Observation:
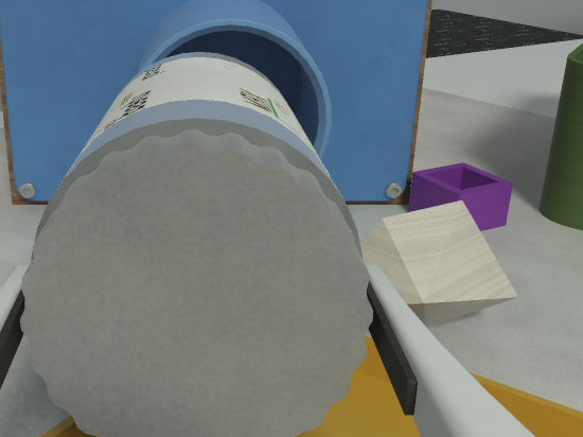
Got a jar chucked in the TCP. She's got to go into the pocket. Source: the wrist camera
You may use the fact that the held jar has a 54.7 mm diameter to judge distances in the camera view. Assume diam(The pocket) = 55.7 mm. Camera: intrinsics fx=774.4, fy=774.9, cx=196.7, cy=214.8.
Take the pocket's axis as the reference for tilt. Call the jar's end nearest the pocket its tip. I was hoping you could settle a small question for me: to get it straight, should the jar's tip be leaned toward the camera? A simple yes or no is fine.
Yes
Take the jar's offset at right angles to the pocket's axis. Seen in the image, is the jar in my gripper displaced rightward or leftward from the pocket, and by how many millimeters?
Leftward, 9 mm
